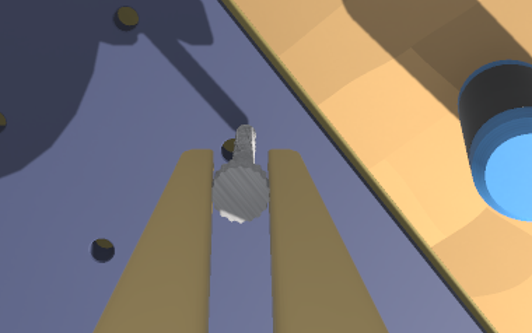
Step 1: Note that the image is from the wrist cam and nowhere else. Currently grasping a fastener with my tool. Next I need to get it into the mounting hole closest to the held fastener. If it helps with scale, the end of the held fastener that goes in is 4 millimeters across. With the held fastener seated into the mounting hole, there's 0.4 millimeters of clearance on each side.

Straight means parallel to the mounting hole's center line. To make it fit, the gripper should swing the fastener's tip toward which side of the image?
Left
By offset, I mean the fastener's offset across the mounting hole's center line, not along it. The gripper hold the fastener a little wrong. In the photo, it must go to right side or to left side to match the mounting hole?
Left side
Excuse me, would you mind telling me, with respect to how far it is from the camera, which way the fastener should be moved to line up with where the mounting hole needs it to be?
Farther from the camera
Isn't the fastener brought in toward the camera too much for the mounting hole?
Yes
